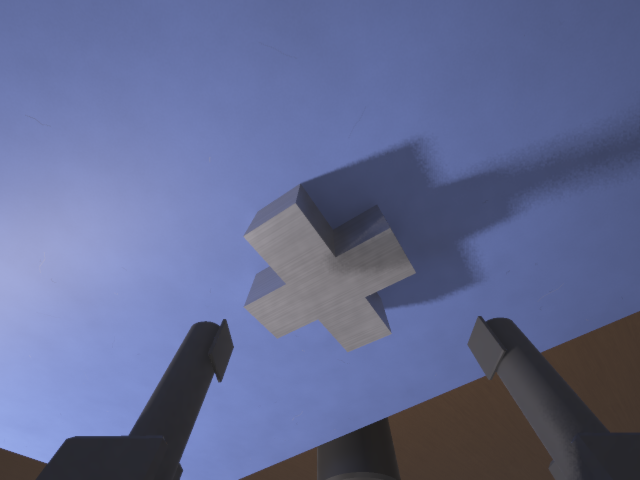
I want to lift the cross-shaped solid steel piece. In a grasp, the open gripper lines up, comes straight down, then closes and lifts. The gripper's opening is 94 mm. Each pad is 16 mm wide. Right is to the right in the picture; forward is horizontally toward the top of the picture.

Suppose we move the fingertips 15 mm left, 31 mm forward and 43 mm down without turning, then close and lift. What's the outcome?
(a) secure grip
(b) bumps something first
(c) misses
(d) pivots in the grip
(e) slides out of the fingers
e
